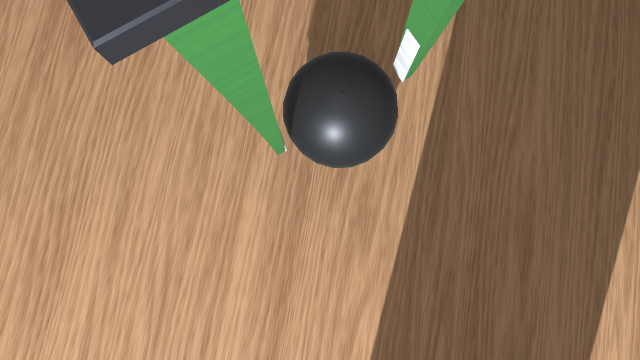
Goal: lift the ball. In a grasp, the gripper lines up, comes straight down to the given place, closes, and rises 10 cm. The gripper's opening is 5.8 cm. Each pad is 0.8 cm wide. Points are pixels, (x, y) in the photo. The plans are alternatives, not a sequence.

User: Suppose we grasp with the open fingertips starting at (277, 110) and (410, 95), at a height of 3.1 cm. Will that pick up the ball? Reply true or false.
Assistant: true

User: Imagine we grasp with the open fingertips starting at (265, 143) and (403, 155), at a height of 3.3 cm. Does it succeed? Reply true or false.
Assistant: false

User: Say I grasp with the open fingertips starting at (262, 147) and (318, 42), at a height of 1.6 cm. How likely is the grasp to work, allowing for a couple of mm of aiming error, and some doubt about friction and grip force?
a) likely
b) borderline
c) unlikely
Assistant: c
